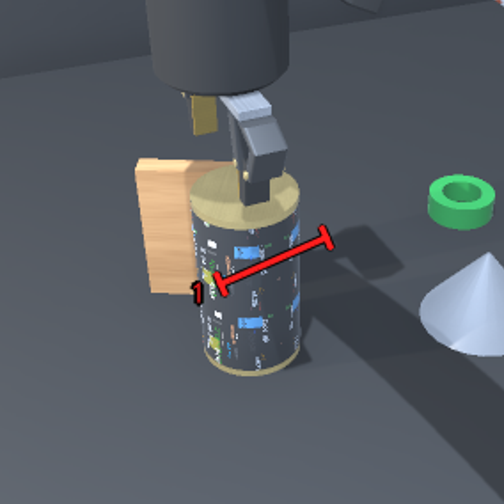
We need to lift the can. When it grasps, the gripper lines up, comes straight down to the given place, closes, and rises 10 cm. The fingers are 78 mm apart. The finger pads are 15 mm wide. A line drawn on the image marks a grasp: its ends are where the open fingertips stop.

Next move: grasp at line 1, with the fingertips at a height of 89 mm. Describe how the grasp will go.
It slips out as the fingers close.
